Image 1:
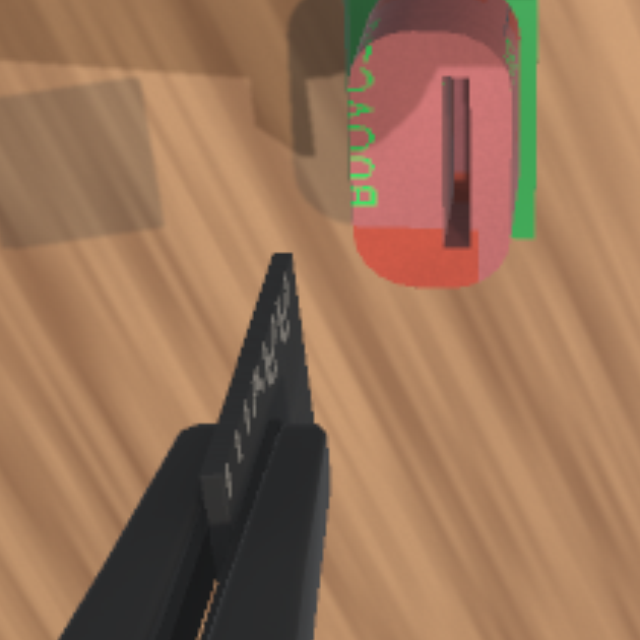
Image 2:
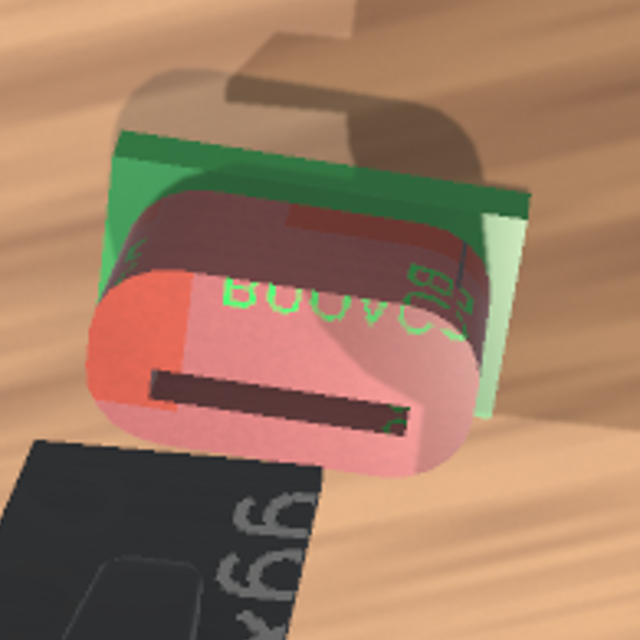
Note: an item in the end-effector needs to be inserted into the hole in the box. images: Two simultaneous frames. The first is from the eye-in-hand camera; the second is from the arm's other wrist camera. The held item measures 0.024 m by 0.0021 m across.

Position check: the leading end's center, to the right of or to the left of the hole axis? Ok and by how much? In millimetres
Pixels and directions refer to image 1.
Left, 13.3 mm

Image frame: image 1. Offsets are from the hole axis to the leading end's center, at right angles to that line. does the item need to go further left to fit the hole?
no

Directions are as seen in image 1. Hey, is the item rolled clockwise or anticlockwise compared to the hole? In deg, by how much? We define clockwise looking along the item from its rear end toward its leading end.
Anticlockwise, 4°

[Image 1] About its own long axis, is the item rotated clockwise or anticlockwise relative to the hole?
Anticlockwise

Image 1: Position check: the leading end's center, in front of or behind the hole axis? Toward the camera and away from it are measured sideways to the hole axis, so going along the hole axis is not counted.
Behind

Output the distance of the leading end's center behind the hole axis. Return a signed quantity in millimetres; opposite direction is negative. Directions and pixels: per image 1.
8.4

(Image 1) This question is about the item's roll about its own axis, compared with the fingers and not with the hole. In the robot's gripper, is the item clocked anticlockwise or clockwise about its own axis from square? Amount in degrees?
Anticlockwise, 2°

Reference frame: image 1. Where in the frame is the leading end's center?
(294, 341)

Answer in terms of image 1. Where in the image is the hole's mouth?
(456, 164)

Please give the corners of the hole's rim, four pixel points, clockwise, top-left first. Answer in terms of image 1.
(441, 76), (469, 77), (470, 248), (443, 247)

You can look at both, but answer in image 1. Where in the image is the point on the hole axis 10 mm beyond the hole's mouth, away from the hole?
(446, 211)

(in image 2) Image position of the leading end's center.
(179, 461)

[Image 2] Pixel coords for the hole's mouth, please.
(279, 403)

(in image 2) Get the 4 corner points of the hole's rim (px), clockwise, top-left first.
(151, 368), (409, 407), (404, 436), (148, 398)

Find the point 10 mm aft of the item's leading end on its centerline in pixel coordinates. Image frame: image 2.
(150, 548)

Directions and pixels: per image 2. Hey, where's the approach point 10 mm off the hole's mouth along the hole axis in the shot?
(259, 472)

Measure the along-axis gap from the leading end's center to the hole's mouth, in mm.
27.5 mm

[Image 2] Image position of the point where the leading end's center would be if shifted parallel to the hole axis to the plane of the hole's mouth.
(244, 268)

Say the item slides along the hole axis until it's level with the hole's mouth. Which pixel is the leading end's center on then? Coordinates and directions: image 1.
(341, 194)
